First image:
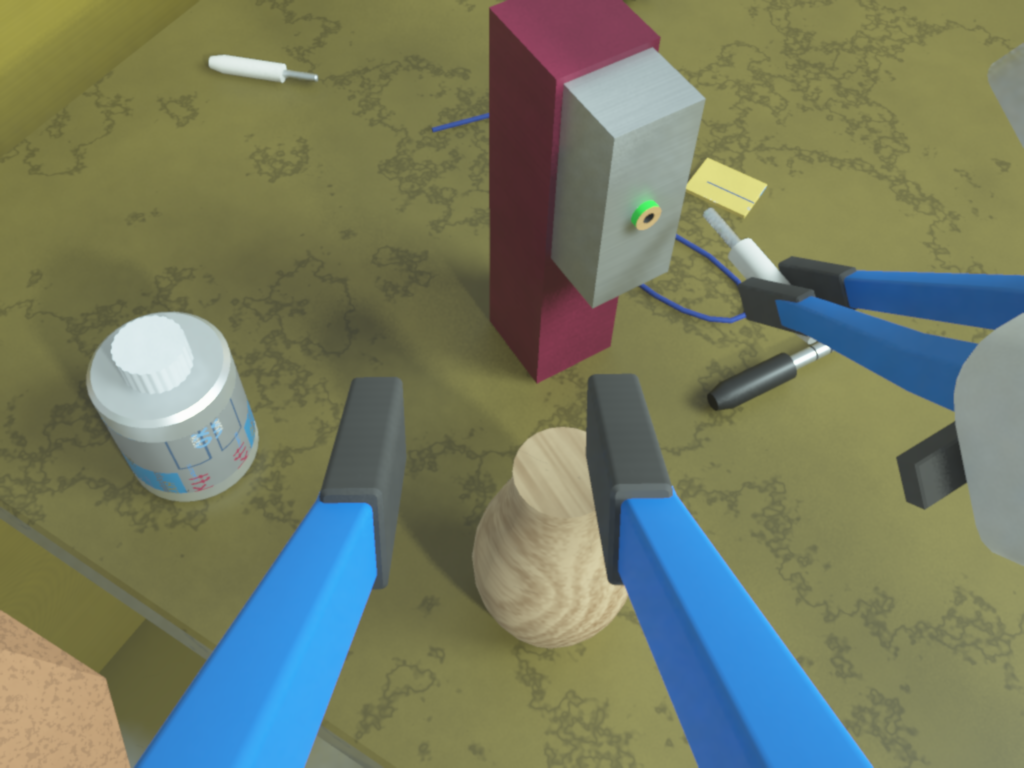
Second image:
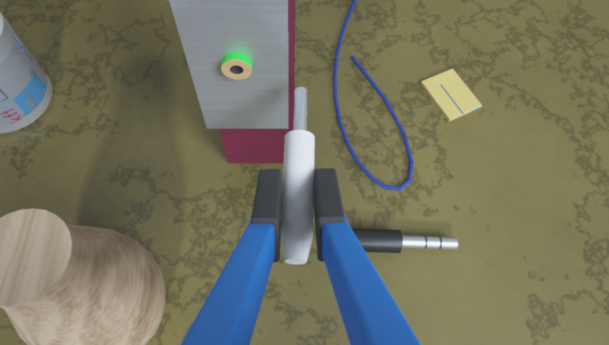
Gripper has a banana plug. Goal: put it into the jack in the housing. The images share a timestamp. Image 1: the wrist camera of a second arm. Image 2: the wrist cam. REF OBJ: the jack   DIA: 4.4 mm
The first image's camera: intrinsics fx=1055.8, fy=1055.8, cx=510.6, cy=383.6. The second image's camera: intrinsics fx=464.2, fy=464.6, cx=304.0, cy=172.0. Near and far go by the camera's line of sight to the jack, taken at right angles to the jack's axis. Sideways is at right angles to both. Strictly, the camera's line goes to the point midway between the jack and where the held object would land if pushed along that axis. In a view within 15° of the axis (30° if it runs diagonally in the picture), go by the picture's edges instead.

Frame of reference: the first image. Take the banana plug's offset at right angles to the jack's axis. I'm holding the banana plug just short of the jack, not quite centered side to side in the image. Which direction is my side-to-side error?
Rightward.
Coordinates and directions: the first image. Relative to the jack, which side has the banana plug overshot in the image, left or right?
Right
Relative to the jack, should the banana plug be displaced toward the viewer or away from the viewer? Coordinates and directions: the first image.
Toward the viewer
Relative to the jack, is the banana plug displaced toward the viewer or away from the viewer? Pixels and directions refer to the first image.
Away from the viewer
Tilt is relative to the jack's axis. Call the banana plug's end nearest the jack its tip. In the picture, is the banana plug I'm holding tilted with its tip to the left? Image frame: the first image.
No
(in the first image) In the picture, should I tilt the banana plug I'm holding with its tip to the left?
Yes
